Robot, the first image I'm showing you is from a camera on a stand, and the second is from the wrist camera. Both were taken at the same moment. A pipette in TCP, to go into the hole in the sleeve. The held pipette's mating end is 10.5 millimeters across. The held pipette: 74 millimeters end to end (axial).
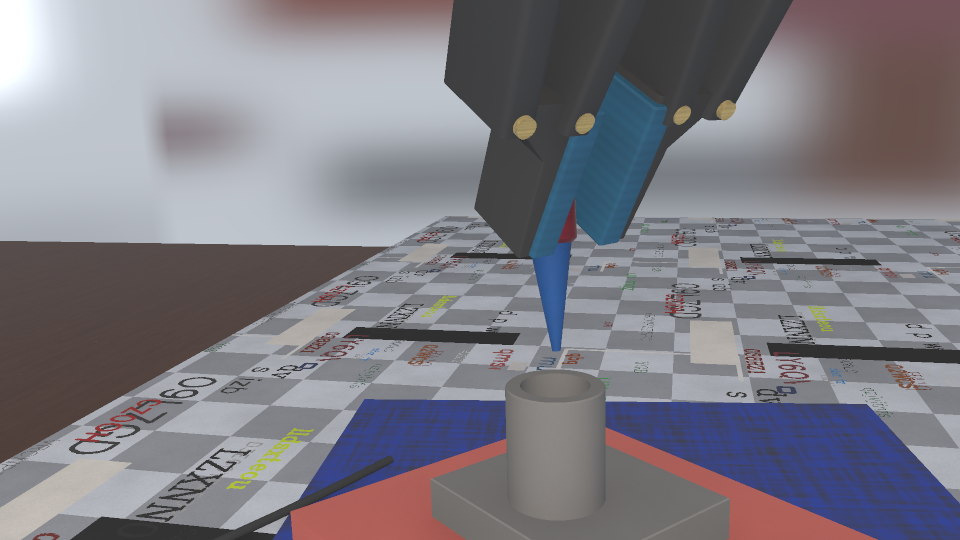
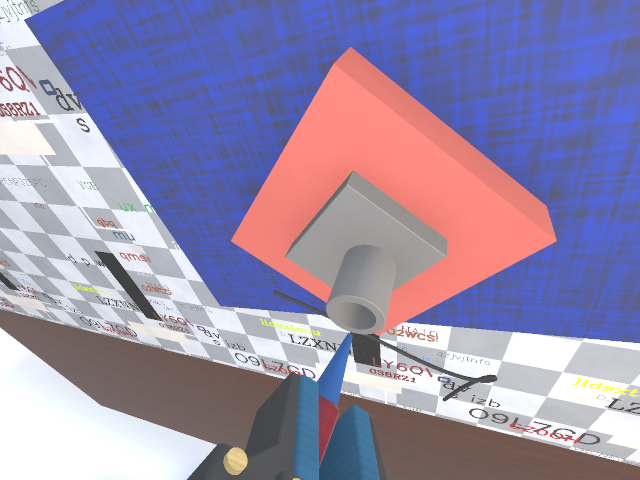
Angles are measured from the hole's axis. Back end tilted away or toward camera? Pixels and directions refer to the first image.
away
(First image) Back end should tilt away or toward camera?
toward
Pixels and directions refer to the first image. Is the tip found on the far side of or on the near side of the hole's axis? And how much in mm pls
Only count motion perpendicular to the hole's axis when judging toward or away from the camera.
near side, 0.5 mm
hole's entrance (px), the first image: [555, 385]
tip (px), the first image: [556, 350]
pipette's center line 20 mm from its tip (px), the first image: [551, 270]
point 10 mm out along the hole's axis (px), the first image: [554, 347]
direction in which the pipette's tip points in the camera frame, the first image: [0.06, 1.00, 0.08]
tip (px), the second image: [350, 334]
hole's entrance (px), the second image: [354, 316]
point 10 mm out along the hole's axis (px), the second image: [348, 337]
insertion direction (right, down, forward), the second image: [0.30, -0.65, 0.70]
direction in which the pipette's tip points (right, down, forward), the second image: [0.40, -0.68, 0.61]
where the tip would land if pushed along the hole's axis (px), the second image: [355, 315]
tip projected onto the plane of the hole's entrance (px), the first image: [556, 385]
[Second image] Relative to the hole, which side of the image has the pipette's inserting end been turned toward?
Right
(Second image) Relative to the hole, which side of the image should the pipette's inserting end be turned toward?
Left
